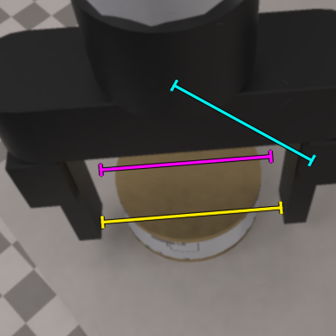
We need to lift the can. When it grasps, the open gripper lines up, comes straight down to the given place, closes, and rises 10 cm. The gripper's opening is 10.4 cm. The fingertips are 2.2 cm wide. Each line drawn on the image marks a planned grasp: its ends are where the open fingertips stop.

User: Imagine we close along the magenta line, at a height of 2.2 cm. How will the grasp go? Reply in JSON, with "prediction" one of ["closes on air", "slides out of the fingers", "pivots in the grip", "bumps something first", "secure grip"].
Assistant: {"prediction": "secure grip"}
